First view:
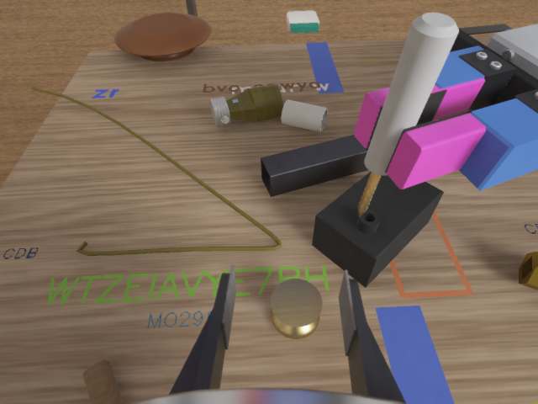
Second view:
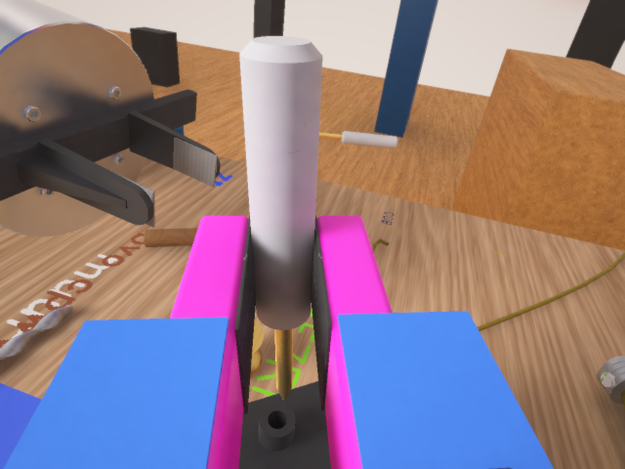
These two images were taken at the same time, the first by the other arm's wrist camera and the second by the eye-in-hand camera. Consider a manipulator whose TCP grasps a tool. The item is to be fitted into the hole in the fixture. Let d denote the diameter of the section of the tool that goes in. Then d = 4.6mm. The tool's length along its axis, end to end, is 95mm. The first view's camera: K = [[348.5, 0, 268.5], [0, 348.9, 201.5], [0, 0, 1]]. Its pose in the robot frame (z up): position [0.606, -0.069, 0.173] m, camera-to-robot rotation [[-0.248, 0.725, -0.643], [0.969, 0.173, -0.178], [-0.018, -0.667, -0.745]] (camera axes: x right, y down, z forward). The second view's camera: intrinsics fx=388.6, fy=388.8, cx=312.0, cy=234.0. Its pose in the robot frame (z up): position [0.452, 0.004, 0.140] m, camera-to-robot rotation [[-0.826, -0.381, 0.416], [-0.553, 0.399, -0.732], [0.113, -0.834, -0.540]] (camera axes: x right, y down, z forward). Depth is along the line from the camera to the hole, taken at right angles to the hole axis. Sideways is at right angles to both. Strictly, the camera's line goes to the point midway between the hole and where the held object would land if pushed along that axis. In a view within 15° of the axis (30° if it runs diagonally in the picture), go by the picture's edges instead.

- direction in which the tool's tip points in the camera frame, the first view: [-0.03, 0.62, 0.79]
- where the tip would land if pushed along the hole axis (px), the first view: [358, 218]
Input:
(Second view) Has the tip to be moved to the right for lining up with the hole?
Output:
no
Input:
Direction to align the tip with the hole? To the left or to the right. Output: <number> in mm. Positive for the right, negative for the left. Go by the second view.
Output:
-1.3
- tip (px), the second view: [284, 399]
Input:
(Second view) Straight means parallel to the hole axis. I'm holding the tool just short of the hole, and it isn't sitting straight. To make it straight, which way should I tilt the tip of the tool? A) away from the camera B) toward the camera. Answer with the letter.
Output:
B
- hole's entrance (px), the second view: [277, 419]
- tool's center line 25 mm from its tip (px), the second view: [284, 343]
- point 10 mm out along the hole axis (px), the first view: [373, 204]
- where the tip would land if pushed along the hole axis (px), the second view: [284, 402]
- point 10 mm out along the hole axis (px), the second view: [279, 398]
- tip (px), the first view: [359, 216]
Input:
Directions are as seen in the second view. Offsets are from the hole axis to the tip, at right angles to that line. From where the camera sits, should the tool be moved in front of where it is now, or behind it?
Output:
in front
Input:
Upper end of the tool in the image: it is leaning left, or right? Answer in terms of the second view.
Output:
left
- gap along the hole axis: 1.4 mm
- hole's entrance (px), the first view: [369, 217]
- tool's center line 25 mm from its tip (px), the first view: [372, 183]
